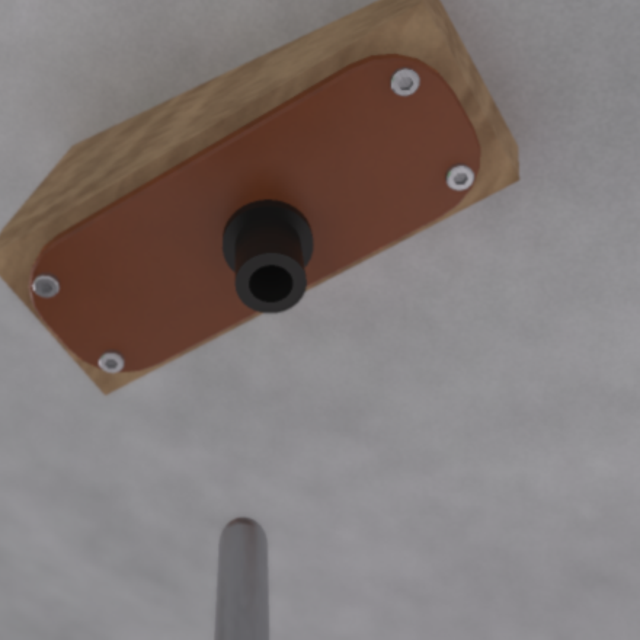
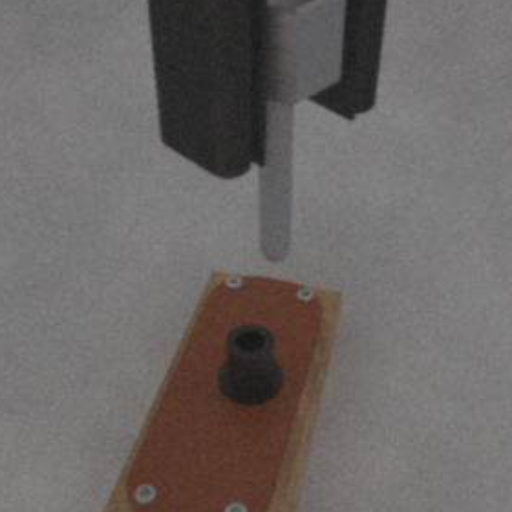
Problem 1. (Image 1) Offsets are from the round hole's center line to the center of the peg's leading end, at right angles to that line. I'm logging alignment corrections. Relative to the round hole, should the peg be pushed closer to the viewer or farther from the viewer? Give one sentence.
It should be pushed closer to the viewer.
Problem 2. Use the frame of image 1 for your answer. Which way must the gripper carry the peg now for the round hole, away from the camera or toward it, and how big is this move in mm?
Toward the camera, 10.8 mm.
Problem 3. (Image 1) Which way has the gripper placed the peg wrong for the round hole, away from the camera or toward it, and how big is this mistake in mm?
Away from the camera, 10.8 mm.
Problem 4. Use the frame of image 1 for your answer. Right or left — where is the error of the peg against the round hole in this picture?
Left
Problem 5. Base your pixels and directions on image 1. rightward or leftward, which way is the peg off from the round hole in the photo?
leftward
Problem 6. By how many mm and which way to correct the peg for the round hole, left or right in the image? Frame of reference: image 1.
4.8 mm right
